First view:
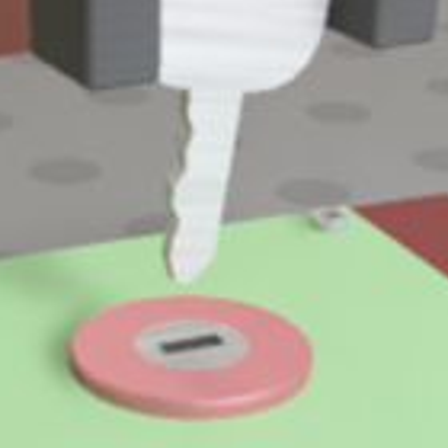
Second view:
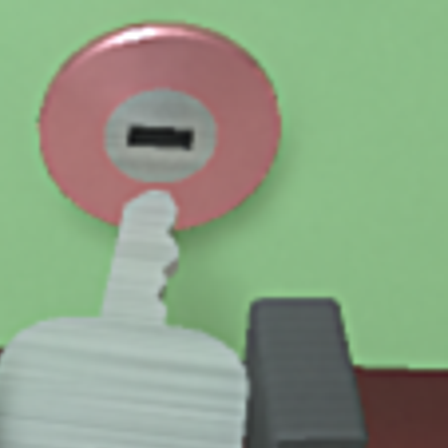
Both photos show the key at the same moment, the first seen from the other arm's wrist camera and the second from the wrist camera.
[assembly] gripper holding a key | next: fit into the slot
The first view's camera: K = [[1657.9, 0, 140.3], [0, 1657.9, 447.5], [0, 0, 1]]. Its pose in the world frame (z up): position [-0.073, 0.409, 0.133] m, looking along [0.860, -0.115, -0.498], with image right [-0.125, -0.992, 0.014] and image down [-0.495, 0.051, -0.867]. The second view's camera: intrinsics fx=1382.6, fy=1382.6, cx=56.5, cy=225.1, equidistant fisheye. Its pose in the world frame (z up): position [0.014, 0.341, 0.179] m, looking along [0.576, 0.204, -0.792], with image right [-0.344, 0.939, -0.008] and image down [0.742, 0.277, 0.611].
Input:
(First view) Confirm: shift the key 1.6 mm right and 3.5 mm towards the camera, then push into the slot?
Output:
Not yet. Swing the key's back end 8 degrees left and 6 degrees towards the camera, pivoting on its tip. Turn it 5 degrees clockwise, as seen from its back end. Then make that move, and slide it straight in.
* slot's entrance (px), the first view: (191, 344)
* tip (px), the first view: (179, 278)
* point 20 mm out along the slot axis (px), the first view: (196, 174)
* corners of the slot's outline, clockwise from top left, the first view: (155, 344), (216, 333), (226, 344), (165, 355)
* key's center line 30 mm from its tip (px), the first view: (225, 7)
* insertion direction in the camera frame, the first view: [-0.01, 0.87, 0.50]
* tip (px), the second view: (158, 198)
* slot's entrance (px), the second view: (160, 137)
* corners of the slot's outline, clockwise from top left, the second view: (128, 124), (195, 129), (191, 150), (126, 145)
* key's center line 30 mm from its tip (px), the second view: (120, 393)
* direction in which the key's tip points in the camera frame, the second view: [0.17, -0.62, 0.76]
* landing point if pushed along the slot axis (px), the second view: (155, 165)
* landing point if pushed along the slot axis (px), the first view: (177, 330)
